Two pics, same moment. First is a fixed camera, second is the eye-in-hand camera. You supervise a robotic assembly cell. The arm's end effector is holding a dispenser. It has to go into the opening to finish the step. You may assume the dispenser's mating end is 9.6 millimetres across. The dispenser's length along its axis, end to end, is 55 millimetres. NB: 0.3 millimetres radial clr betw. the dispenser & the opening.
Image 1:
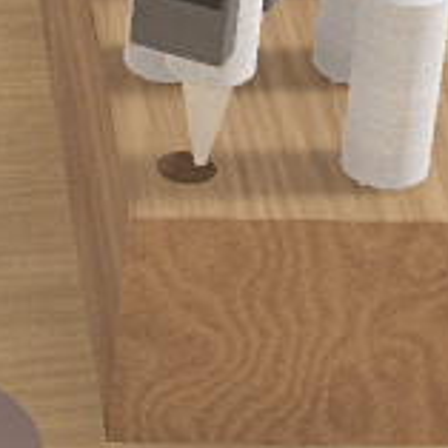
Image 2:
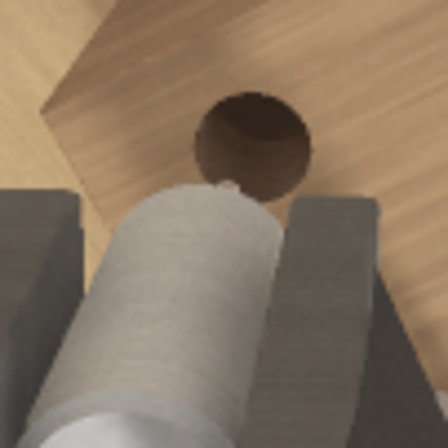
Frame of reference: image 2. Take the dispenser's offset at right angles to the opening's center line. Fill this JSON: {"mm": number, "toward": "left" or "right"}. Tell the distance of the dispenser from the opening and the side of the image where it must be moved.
{"mm": 0.9, "toward": "right"}

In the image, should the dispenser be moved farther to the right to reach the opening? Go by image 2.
Yes

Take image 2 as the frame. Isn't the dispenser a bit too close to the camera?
No
